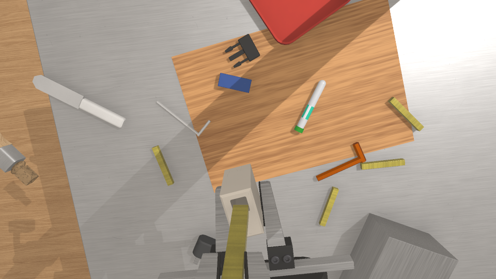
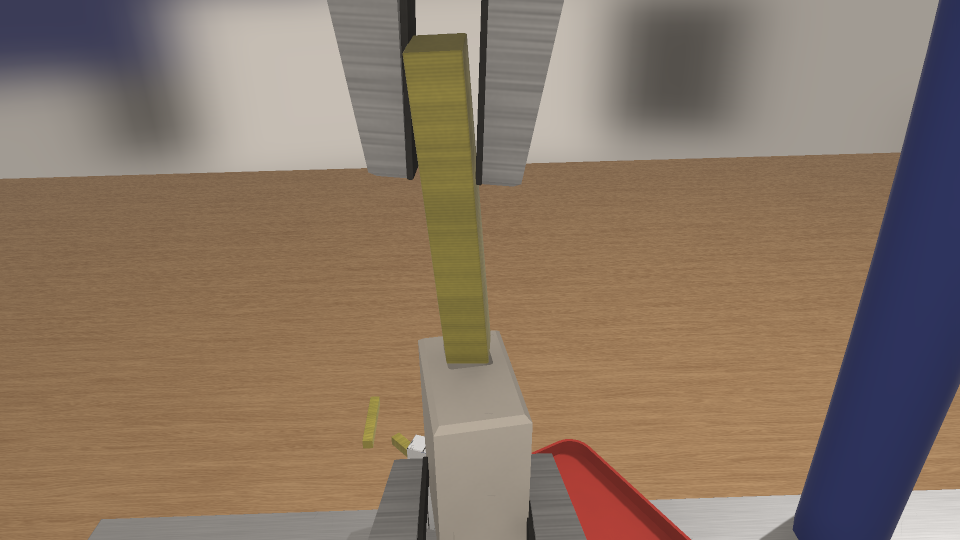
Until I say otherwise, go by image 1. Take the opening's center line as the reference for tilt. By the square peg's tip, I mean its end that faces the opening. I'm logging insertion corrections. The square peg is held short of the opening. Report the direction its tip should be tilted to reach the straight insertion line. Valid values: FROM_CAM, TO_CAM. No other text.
FROM_CAM

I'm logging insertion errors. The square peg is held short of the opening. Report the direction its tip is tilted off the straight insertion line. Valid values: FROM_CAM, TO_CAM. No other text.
TO_CAM

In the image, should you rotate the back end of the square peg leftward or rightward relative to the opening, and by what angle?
Rightward, 2°

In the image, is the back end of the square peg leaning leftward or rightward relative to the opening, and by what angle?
Leftward, 2°

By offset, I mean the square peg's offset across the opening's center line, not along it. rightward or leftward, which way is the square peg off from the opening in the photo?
rightward

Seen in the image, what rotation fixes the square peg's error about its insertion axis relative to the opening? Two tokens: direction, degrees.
anticlockwise 14

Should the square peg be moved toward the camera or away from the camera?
toward the camera

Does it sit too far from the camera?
Yes.
